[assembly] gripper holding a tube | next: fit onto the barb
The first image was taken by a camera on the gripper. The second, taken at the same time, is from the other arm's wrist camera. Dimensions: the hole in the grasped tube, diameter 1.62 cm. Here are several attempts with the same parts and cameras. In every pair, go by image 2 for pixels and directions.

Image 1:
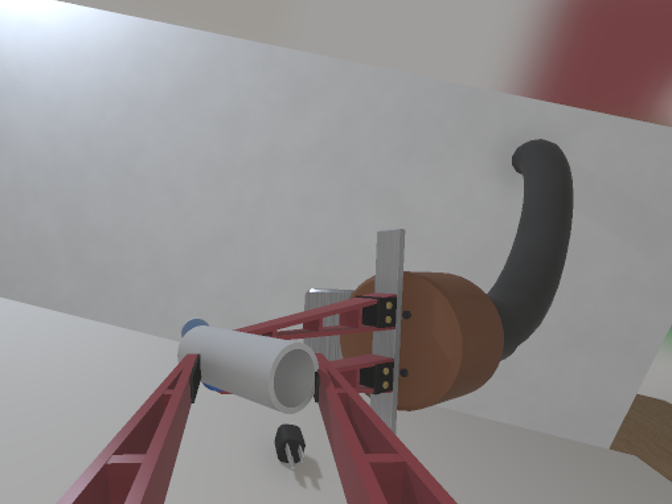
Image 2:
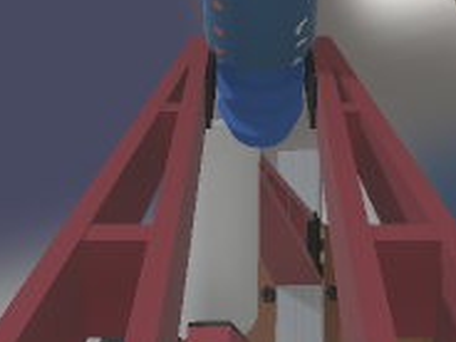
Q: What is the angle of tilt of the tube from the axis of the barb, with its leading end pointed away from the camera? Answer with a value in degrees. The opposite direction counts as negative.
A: +27.0
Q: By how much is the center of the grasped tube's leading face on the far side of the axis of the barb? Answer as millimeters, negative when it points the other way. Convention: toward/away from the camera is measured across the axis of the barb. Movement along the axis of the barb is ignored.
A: +9
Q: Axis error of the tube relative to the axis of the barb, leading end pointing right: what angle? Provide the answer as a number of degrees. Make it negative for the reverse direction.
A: +2.0
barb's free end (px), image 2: (260, 121)

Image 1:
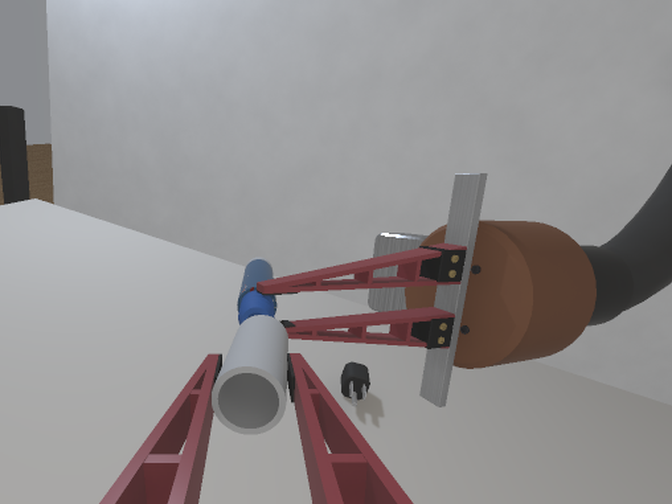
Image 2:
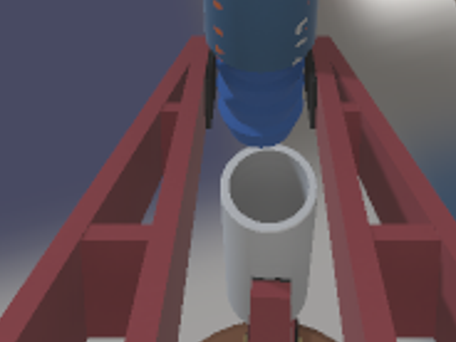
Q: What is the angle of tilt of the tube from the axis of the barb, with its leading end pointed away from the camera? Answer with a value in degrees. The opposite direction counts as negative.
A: -4.2
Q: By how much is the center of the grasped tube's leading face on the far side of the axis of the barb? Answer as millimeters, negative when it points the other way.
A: -2
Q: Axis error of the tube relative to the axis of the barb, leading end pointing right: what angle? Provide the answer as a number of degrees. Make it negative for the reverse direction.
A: +0.2
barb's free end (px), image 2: (260, 121)
